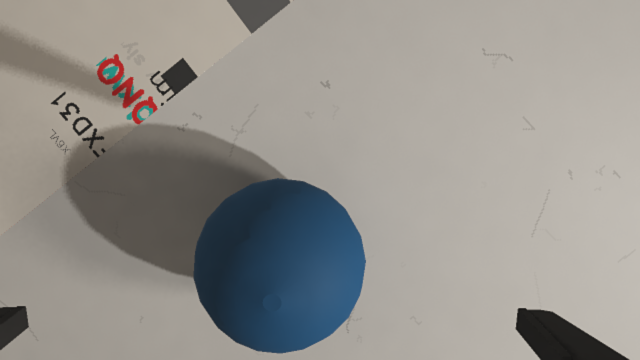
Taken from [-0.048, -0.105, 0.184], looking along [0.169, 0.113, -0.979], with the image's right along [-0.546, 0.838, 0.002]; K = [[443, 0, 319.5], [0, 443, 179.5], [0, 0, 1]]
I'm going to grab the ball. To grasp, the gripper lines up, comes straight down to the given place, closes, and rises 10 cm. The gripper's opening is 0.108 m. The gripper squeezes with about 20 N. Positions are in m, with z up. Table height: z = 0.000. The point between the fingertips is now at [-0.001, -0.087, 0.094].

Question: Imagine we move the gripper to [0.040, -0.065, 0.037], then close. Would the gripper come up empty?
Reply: Yes.

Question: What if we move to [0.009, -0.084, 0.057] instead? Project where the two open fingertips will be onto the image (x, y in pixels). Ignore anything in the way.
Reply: [101, 282] and [451, 283]

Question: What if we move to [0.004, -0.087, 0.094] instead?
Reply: [19, 332] and [502, 334]

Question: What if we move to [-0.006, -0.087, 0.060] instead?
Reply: [111, 242] and [476, 244]

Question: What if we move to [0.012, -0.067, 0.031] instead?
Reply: [171, 284] and [462, 285]

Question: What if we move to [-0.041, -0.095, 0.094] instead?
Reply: [75, 141] and [604, 144]
